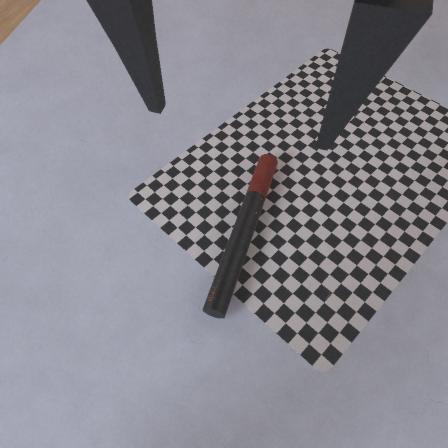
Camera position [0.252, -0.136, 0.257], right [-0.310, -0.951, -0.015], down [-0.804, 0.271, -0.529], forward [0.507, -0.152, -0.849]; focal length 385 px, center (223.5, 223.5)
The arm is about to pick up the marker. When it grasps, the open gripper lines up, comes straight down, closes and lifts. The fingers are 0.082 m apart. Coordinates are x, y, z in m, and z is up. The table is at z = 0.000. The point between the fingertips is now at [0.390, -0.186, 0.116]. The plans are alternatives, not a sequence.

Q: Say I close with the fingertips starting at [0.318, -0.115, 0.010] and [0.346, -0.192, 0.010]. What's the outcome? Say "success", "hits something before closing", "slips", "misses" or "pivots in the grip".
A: slips

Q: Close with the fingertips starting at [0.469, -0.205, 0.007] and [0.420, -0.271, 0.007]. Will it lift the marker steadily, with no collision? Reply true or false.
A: true

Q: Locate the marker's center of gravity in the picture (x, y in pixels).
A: [244, 227]

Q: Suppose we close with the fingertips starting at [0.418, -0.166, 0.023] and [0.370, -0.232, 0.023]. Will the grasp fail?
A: Yes

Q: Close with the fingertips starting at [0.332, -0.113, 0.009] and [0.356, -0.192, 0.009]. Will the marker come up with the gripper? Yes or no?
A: No

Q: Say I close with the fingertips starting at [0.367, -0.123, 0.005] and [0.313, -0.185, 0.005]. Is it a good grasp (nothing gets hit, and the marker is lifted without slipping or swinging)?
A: Yes
